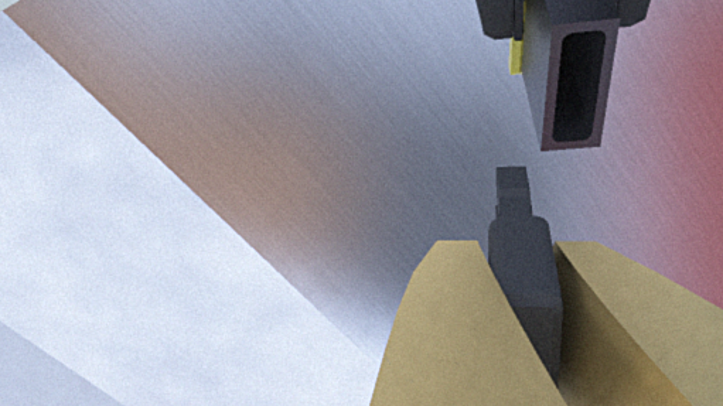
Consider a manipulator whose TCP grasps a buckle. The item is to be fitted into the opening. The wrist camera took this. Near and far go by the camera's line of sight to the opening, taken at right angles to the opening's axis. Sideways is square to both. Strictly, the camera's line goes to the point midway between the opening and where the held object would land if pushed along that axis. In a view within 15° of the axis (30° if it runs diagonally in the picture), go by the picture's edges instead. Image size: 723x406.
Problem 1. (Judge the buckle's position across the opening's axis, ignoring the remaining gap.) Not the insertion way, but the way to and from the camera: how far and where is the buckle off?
13.4 mm too far from the camera
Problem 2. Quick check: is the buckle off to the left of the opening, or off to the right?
It's off to the left.
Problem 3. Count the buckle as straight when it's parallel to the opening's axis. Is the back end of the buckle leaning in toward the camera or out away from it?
toward
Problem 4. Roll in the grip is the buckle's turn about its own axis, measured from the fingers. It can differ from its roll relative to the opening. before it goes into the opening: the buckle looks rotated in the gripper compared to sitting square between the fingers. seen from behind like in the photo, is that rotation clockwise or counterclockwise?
counterclockwise
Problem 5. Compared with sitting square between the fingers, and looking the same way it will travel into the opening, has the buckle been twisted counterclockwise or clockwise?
counterclockwise
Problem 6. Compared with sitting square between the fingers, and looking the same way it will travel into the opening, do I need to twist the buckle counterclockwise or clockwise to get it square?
clockwise
